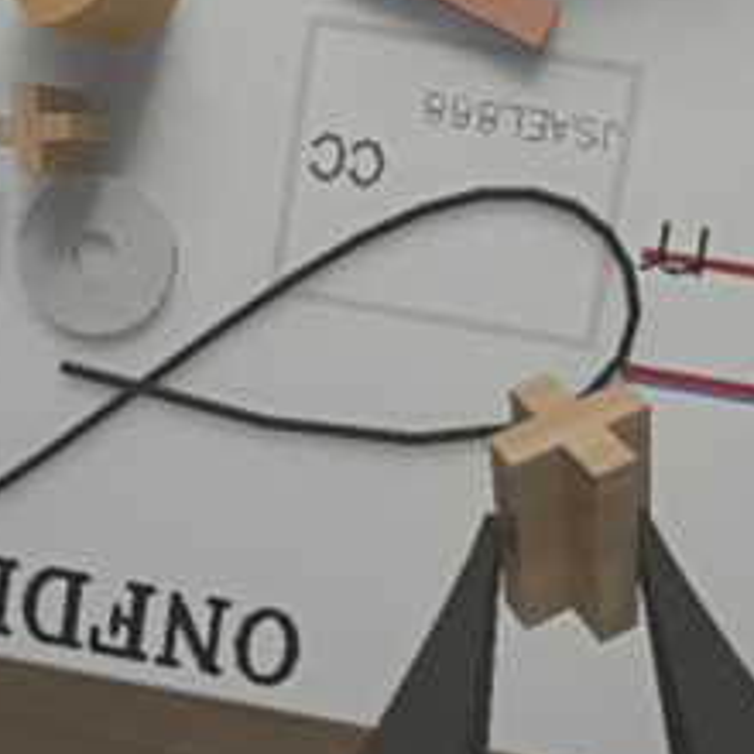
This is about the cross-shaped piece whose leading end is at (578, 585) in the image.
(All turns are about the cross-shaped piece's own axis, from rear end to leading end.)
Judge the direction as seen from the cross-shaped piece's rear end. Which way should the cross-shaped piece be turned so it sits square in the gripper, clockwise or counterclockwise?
Clockwise
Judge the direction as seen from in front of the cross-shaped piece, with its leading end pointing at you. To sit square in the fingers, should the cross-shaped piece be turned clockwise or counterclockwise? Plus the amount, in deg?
Counterclockwise, 30°
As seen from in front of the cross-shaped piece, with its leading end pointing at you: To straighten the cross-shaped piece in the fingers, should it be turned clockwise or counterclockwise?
Counterclockwise
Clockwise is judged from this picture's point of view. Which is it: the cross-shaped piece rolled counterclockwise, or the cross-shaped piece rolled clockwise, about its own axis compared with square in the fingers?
Counterclockwise
